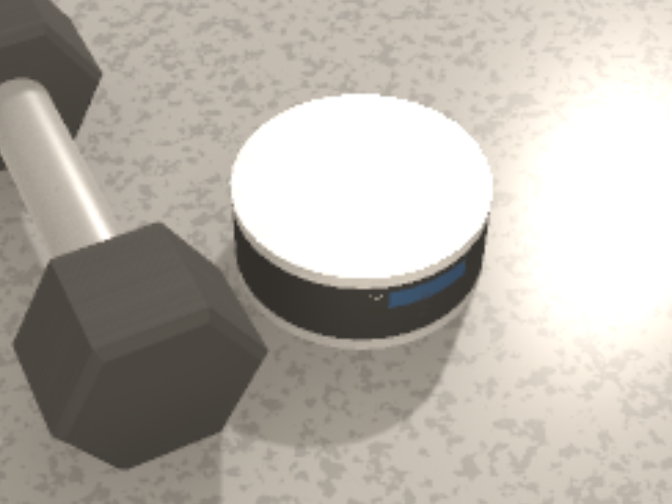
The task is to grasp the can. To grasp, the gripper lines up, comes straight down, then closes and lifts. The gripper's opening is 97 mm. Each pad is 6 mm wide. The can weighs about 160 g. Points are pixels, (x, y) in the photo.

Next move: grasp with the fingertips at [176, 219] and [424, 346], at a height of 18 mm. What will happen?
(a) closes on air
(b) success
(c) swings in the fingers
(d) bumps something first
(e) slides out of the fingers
e
